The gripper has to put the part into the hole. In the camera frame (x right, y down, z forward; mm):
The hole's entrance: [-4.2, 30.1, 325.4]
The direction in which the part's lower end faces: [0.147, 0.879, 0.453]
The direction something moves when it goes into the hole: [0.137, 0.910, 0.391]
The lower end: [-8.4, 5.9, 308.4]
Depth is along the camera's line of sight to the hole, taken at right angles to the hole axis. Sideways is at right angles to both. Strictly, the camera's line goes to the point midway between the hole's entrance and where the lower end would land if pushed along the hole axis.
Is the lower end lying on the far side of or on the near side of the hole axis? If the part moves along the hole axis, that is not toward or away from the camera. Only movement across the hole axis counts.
near side
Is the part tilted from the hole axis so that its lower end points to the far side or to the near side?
far side
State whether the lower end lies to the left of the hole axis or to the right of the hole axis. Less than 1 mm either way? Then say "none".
none
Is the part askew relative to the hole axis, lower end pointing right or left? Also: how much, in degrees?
right, 1 degree
